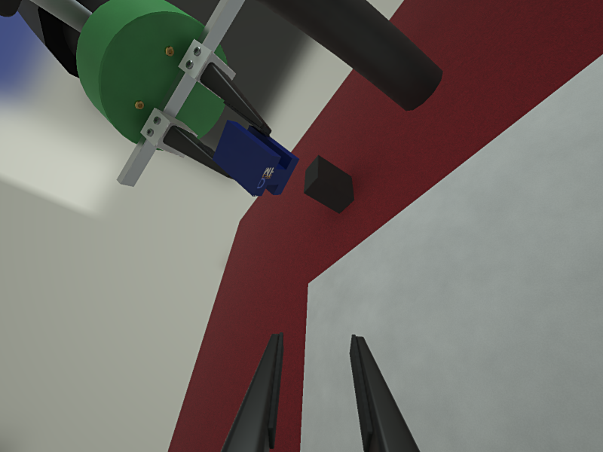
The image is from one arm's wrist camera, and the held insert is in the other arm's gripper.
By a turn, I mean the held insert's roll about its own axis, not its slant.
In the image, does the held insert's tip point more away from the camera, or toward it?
toward
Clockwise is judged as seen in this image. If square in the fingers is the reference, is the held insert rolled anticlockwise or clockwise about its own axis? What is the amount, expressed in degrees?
anticlockwise, 15 degrees
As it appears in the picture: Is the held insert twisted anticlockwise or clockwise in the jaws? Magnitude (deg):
anticlockwise, 15 degrees
